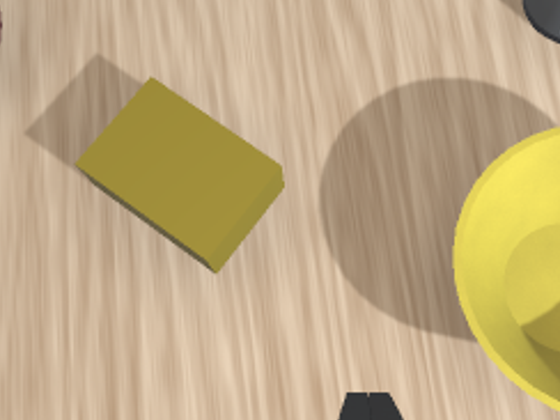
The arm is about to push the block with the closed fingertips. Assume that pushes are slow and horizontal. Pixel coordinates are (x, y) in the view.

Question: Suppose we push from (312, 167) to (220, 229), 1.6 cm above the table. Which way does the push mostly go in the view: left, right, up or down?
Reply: left

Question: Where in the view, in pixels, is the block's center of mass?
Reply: (183, 175)

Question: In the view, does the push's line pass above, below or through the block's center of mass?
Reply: Below it

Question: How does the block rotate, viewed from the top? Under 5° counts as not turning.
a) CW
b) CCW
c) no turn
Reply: a
